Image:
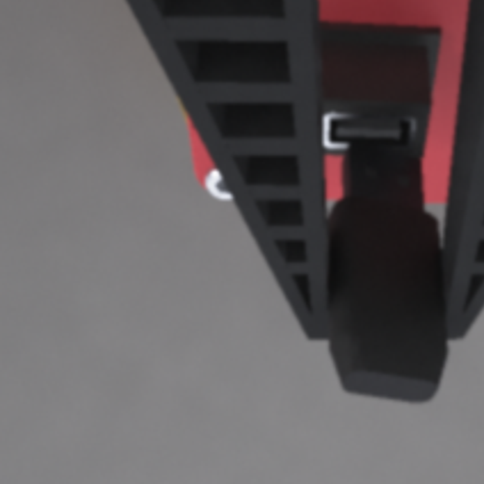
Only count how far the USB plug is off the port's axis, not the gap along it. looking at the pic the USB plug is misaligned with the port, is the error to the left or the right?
to the right
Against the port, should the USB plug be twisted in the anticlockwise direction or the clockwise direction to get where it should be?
anticlockwise
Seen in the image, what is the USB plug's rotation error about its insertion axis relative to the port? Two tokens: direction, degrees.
clockwise 14
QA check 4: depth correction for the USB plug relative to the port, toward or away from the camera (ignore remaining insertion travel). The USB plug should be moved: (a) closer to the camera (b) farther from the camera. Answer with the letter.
a
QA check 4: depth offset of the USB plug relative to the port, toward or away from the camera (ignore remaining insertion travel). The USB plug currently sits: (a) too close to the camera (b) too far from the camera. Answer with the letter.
b
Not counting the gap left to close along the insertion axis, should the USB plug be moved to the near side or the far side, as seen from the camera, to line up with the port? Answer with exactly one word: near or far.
near
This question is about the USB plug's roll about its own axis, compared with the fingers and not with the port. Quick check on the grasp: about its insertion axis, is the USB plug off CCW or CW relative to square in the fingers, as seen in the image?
CW
